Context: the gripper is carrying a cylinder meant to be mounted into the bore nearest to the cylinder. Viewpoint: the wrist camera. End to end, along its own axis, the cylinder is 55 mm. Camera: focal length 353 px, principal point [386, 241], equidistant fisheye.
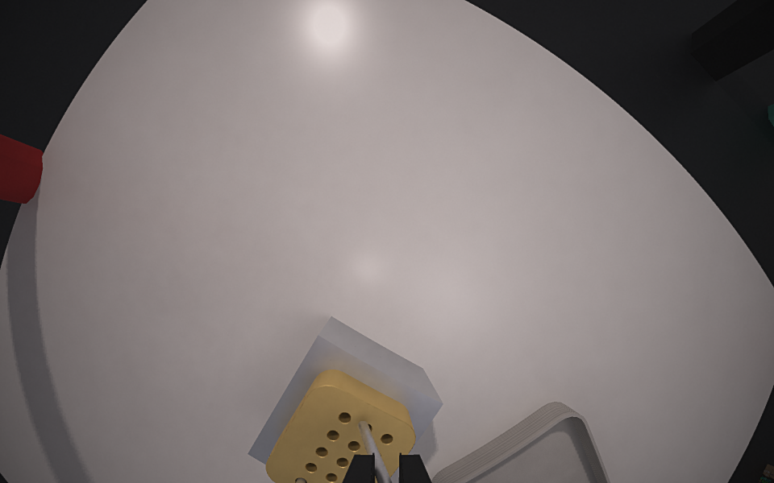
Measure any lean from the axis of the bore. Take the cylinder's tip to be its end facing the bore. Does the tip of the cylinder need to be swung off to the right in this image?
Yes.
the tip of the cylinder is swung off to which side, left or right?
left
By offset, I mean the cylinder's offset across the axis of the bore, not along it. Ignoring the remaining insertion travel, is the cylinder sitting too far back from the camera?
No.
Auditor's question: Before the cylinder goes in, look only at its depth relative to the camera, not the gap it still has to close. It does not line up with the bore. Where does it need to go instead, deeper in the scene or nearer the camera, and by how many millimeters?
Deeper in the scene, 3.3 mm
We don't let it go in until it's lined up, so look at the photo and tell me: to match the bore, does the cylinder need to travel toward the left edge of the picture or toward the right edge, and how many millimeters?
Toward the right edge, 1.4 mm
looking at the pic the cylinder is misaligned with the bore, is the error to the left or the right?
to the left
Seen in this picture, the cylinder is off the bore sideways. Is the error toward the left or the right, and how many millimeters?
Toward the left, 1.4 mm
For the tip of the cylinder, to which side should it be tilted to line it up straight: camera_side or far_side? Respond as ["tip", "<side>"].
["tip", "far_side"]
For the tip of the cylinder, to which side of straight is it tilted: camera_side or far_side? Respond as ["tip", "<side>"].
["tip", "camera_side"]
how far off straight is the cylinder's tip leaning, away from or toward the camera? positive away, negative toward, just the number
-4°
